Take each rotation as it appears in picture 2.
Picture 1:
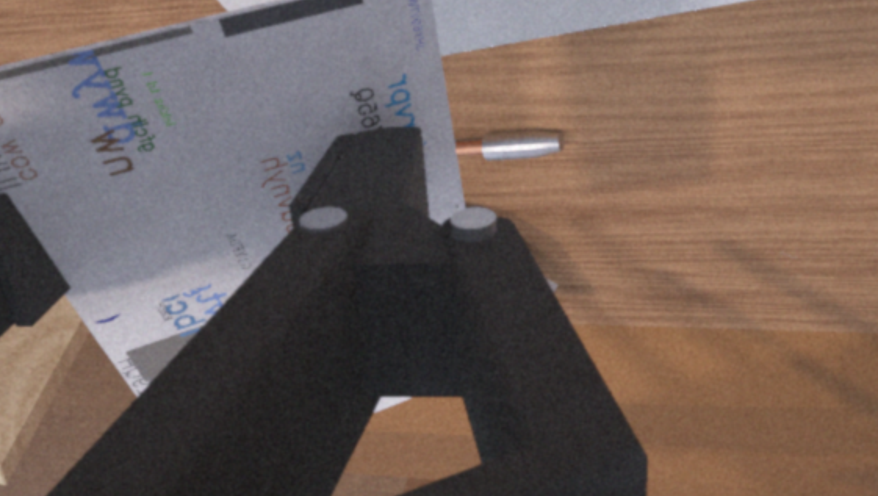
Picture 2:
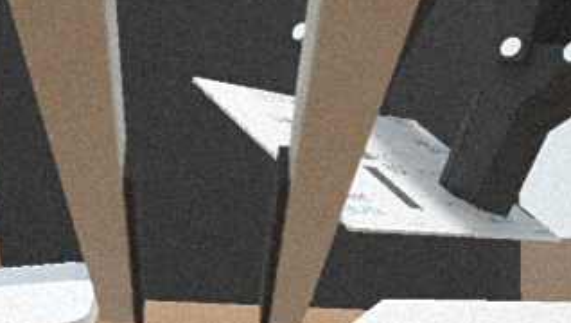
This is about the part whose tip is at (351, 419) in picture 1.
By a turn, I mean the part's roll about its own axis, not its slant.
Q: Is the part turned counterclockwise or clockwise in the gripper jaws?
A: clockwise
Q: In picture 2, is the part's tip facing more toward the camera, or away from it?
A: toward
